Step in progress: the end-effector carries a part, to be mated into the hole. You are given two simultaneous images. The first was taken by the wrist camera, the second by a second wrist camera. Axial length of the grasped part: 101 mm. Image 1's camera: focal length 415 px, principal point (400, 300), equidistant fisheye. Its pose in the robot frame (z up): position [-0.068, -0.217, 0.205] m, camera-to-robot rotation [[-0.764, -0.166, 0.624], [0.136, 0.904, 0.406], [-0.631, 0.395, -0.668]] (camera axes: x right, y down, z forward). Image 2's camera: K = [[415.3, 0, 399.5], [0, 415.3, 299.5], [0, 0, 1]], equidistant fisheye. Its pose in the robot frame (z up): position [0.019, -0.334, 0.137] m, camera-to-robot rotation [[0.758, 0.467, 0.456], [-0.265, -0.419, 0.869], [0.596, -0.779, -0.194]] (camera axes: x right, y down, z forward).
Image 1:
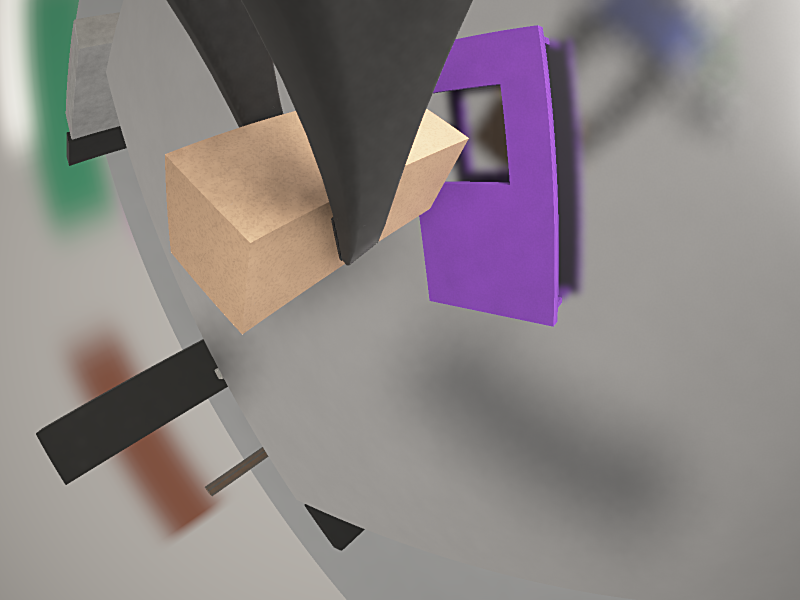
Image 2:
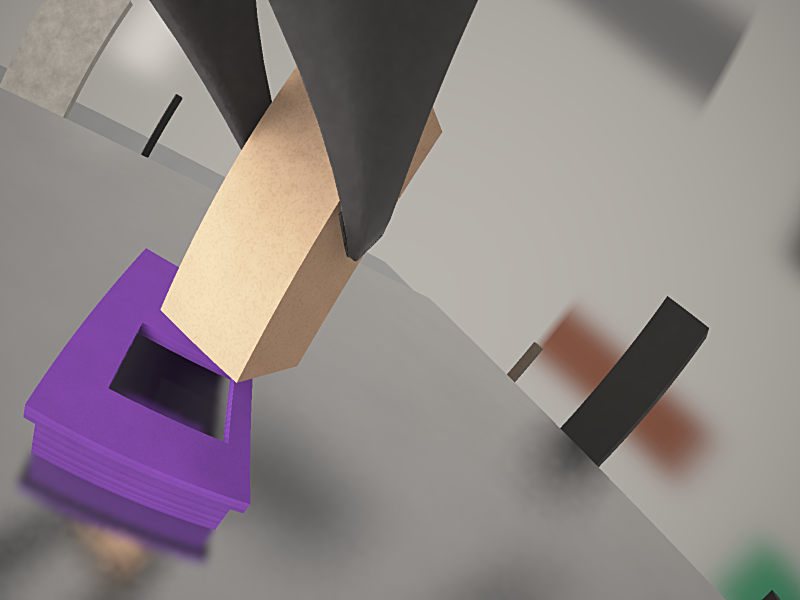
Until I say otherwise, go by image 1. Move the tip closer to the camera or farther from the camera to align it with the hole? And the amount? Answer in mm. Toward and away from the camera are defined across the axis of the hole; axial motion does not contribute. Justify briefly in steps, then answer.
Image 1: tip at (413, 149), hole at (461, 136)
Image 2: tip at (231, 340), hole at (179, 378)
Let g be the gap along the axis, d the offset away from image 1's camera, and s the offset downward in image 1
s ≈ 1.4 mm
In image 1 it looks 21.1 mm out along the axis: 0.52 g + 0.85 d - 0.01 s = 21.1
In image 2 it looks 20.8 mm out along the axis: 0.8 g + 0.12 d + 0.59 s = 20.8
Solving: g = 23.4 mm, d = 10.5 mm
So: Closer, 10.5 mm
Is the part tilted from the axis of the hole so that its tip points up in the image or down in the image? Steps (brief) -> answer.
Tip at (413, 149)
50 mm back along its center line: (330, 184)
If it were straight, that would be at (322, 169)
The difference has a component of 15.9 px down in the image
At about 2.92 px/mm, that's 15.9 / 2.92 = 5.4 mm
Its tail end leans asin(5.4 / 50) = 6° that way, so its tip points up in the image
So: Up
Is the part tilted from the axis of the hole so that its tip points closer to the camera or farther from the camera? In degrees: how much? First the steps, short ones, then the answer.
Tip at (413, 149)
50 mm back along its center line: (330, 184)
If it were straight, that would be at (322, 169)
The difference has a component of 3.1 px closer to the camera
At about 1.88 px/mm, that's 3.1 / 1.88 = 1.6 mm
Its tail end leans asin(1.6 / 50) = 2° that way, so its tip points farther from the camera
So: Farther, 2 degrees
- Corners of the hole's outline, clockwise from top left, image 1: (416, 95), (500, 83), (509, 184), (428, 183)
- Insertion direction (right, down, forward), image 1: [0.63, -0.39, 0.67]
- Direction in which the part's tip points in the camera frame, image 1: [0.58, -0.49, 0.65]
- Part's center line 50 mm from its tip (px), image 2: (300, 213)
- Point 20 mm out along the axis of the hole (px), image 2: (200, 337)
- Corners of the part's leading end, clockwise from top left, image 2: (160, 309), (228, 309), (297, 366), (236, 382)
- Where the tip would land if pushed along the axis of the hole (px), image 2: (204, 386)
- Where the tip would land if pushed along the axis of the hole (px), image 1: (443, 143)
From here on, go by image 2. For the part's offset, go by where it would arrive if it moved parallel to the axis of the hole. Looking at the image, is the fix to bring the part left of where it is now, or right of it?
The fix is to bring it left.
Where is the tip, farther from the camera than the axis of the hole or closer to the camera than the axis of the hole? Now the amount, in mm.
Farther, 3.9 mm
